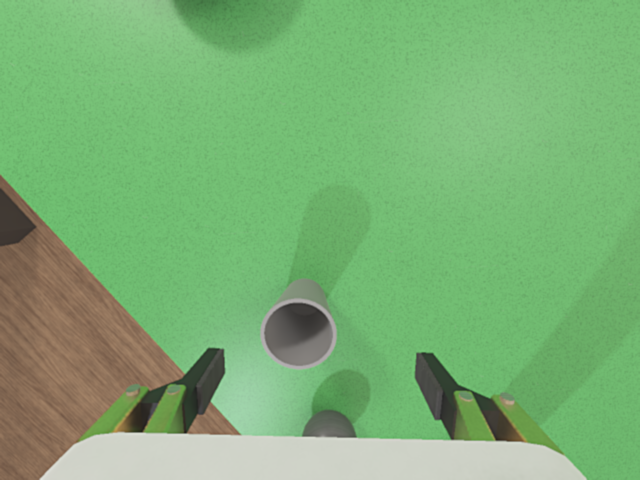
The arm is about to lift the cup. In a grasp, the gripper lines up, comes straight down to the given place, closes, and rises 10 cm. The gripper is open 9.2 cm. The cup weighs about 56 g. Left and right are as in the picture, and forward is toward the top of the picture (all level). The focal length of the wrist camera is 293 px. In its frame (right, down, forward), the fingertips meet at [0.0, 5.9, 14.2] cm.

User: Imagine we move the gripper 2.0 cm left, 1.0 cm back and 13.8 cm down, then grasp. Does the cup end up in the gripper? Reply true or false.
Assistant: false
